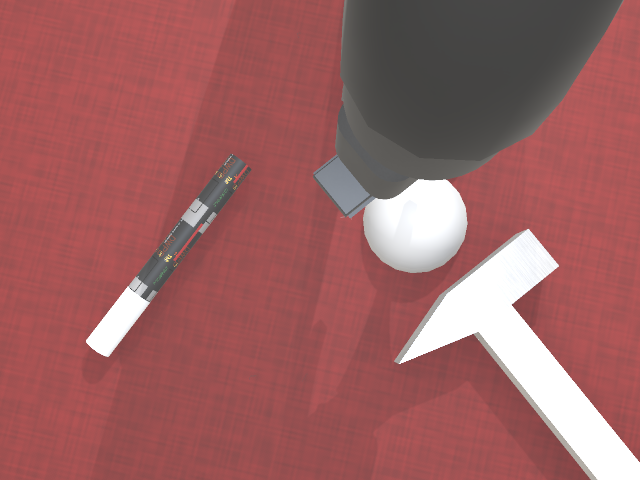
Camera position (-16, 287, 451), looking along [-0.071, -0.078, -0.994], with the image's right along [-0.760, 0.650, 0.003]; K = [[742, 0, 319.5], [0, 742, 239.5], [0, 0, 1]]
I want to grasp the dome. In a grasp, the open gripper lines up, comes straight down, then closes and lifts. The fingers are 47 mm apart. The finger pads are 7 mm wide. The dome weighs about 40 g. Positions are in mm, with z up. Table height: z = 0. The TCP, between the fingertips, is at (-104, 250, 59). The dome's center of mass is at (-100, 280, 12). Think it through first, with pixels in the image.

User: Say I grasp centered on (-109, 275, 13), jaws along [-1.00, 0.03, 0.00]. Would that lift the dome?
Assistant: Open fingertips: (391, 226) and (452, 177)
Their height above the table: 13 mm
Way in: a finger hits the dome at (396, 227).
Answer: No.
